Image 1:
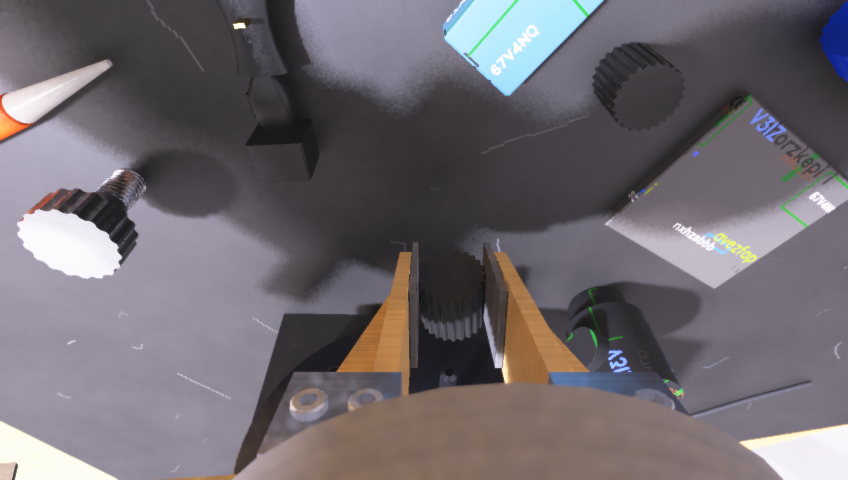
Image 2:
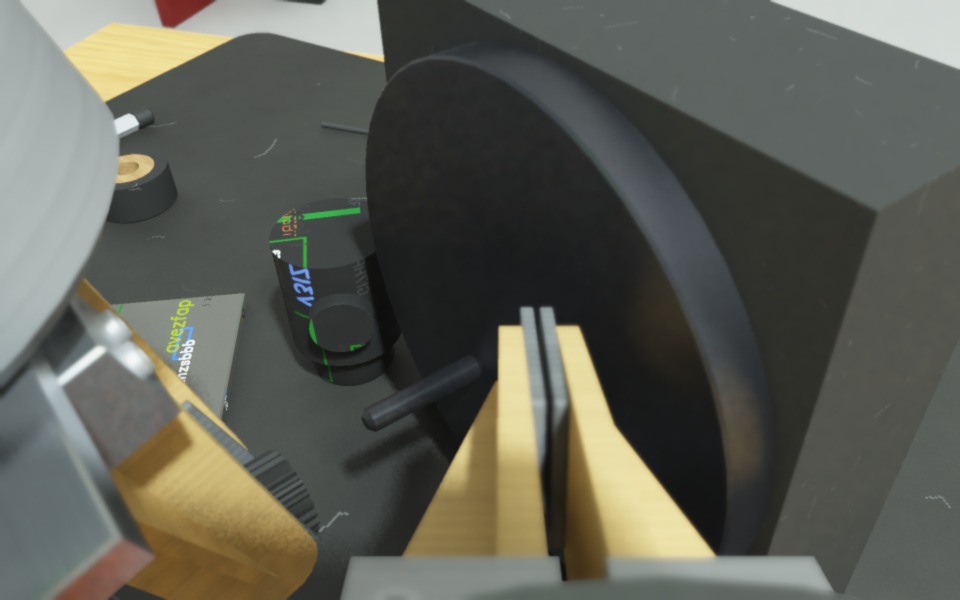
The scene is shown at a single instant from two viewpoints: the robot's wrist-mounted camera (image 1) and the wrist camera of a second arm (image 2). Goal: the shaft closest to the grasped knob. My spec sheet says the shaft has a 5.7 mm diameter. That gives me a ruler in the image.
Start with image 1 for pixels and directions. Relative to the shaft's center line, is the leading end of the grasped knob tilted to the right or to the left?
Right
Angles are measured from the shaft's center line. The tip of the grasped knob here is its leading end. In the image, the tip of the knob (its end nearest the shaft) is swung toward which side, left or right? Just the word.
right
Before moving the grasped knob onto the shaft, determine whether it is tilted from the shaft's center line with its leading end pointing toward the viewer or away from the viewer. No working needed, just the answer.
Away
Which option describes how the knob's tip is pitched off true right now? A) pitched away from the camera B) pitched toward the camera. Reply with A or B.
A
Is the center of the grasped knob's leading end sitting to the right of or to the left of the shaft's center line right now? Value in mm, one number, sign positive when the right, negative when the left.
-1.4
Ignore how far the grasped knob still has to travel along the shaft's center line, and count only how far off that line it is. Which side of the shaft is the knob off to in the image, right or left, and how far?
Left, 1.4 mm
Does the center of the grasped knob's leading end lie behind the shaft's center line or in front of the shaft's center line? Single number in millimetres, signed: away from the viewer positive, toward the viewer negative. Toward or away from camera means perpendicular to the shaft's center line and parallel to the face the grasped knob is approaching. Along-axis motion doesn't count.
+9.3
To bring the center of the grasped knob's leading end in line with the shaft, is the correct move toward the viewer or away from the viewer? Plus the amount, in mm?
Toward, 9.3 mm
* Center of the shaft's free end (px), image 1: (449, 372)
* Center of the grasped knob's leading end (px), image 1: (453, 314)
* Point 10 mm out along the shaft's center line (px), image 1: (451, 354)
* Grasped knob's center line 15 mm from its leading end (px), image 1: (451, 284)
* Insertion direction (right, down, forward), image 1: [-0.05, 0.76, 0.64]
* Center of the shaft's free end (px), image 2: (364, 423)
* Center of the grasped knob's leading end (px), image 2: (292, 491)
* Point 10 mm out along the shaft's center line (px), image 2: (324, 444)
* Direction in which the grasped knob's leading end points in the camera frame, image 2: [0.73, -0.41, 0.54]
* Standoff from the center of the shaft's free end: 19.2 mm
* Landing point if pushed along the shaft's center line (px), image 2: (369, 450)
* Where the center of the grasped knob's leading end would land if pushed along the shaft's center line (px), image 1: (448, 349)
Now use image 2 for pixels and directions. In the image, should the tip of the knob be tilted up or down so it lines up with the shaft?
down
